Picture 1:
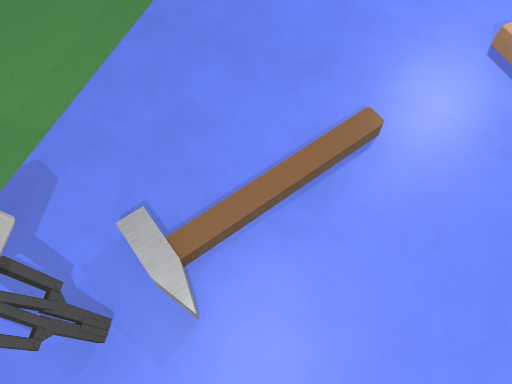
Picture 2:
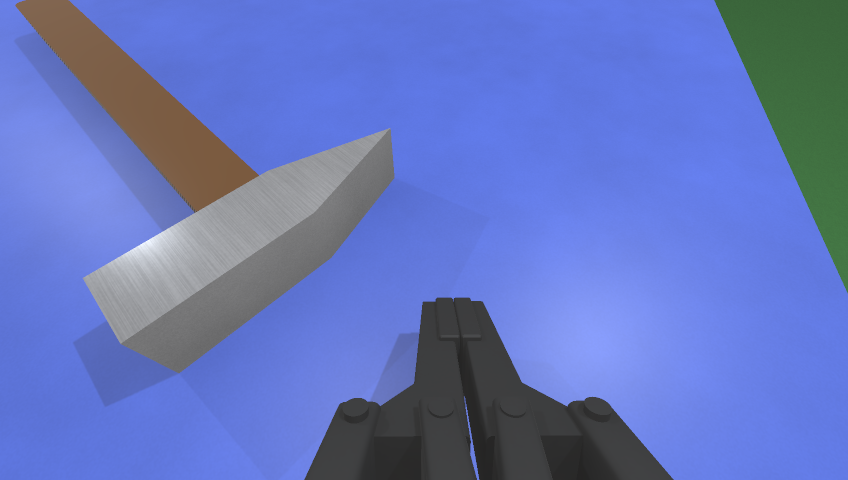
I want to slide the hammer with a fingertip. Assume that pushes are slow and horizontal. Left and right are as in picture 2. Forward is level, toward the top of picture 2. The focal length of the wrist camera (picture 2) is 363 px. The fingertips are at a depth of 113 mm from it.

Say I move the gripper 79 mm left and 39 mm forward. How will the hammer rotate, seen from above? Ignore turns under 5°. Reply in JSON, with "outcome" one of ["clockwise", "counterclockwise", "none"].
{"outcome": "none"}

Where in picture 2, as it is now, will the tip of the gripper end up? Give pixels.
(235, 222)

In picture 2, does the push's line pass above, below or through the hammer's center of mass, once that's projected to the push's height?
Through it
